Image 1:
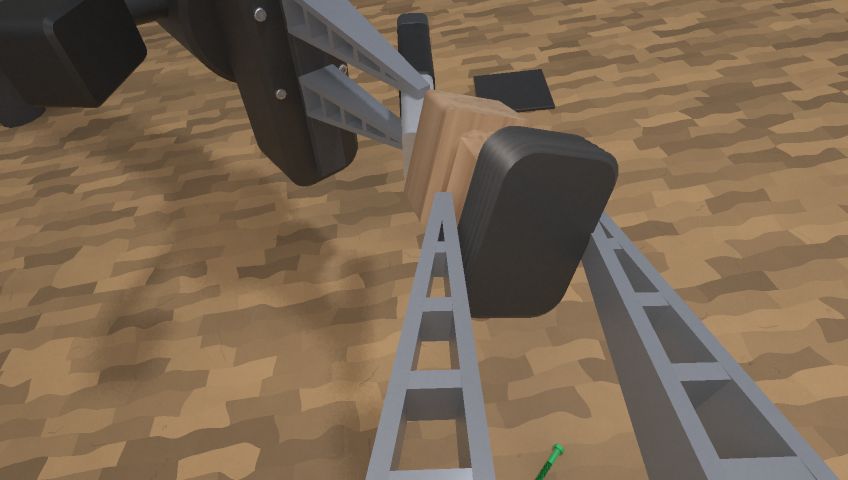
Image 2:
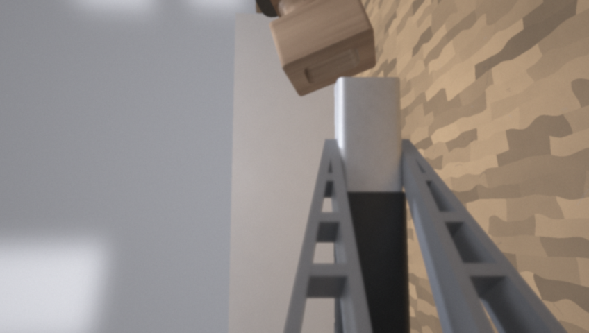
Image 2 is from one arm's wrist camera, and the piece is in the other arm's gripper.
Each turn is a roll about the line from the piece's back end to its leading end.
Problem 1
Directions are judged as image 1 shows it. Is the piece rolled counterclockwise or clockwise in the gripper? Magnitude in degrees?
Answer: clockwise, 12°
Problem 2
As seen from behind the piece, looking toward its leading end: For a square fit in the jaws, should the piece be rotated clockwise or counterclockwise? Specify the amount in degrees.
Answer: counterclockwise, 12°
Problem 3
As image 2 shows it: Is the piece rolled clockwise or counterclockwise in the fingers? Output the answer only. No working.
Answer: counterclockwise
